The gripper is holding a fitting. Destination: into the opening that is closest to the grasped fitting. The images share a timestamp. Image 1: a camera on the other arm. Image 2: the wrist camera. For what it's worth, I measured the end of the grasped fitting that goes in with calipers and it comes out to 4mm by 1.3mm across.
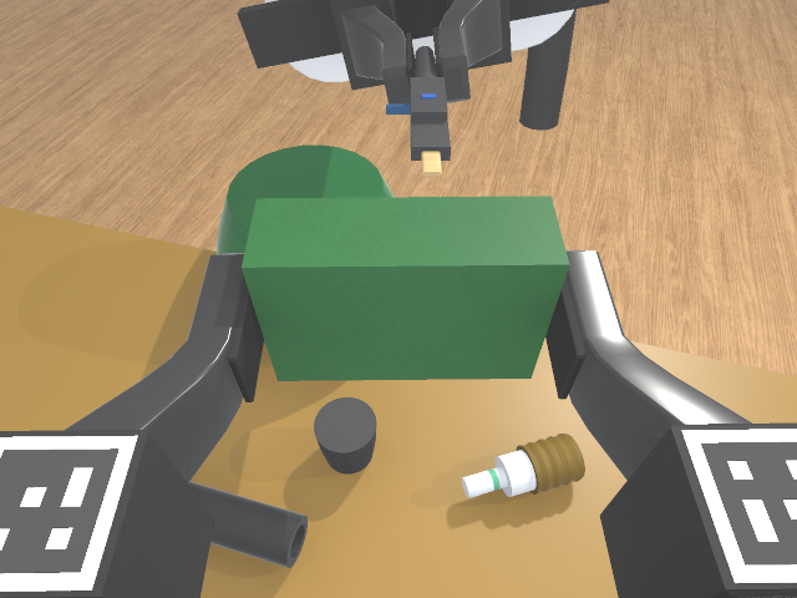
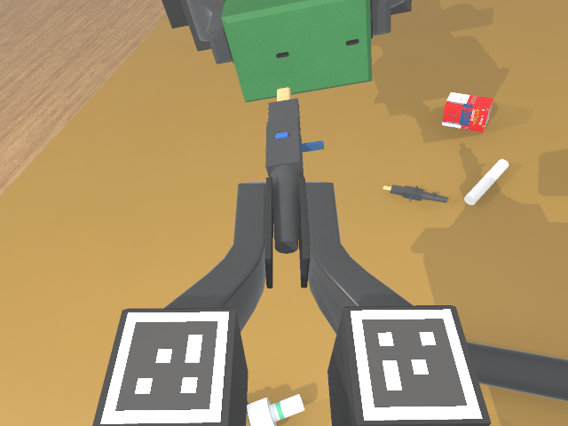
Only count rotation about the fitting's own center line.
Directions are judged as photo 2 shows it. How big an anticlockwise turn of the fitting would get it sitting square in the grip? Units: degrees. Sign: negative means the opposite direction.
-10

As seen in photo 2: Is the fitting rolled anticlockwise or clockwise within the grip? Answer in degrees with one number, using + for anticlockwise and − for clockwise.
10

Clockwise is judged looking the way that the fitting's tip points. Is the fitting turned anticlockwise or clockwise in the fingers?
anticlockwise

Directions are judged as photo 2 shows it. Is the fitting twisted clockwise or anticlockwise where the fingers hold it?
anticlockwise

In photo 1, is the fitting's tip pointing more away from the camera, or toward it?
toward
